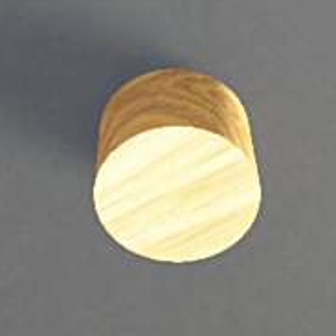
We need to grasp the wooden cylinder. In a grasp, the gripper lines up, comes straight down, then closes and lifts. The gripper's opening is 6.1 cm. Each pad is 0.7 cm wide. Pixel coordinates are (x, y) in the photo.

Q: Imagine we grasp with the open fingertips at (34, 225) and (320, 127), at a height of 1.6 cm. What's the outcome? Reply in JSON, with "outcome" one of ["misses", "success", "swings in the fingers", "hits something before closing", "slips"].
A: {"outcome": "success"}
